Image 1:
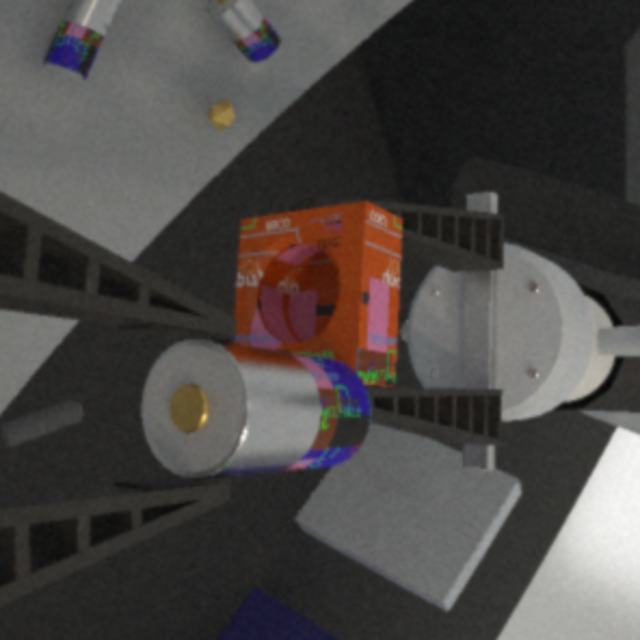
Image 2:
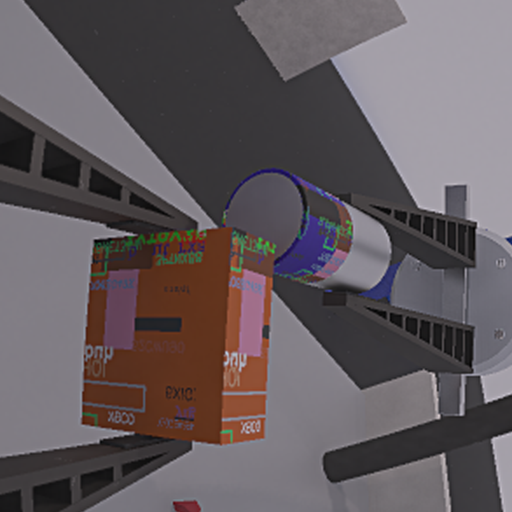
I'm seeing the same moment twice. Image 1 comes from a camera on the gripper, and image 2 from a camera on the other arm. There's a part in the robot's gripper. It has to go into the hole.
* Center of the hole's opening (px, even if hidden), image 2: (193, 341)
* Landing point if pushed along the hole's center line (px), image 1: (333, 413)
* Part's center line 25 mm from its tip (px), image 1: (265, 410)
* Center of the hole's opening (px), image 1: (291, 291)
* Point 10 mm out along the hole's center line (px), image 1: (267, 285)

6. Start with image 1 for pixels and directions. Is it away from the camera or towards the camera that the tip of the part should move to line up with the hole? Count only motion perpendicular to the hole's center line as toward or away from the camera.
Away

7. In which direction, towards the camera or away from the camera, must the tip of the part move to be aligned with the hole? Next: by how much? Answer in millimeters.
19.3 mm away
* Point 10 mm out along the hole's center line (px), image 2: (216, 343)
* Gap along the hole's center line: 4.3 mm
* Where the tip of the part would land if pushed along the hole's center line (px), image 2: (253, 213)
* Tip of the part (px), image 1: (323, 413)

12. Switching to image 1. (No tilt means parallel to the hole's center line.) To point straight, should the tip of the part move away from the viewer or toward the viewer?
toward

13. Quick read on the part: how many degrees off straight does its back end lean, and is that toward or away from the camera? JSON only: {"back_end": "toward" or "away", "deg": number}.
{"back_end": "toward", "deg": 6}
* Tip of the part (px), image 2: (262, 217)

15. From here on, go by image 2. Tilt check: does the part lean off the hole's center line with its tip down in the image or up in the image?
Down

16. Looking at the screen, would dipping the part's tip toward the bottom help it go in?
No
